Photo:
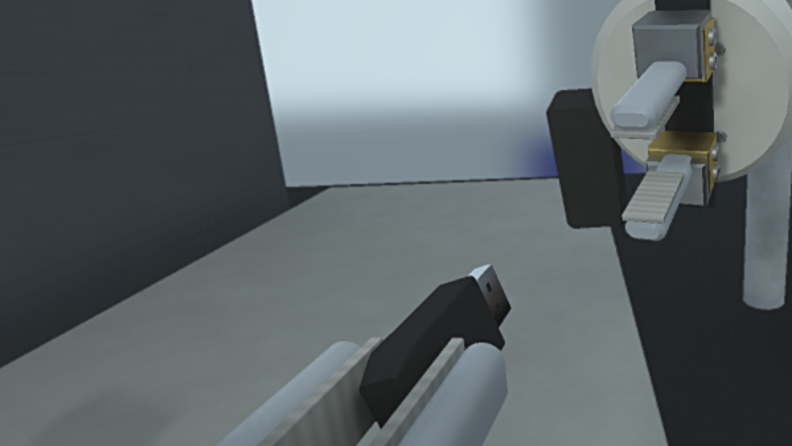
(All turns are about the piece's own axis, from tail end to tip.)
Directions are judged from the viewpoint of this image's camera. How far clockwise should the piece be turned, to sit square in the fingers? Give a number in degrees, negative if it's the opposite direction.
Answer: +19
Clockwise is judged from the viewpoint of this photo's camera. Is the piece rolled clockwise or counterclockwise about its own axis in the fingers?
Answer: counterclockwise
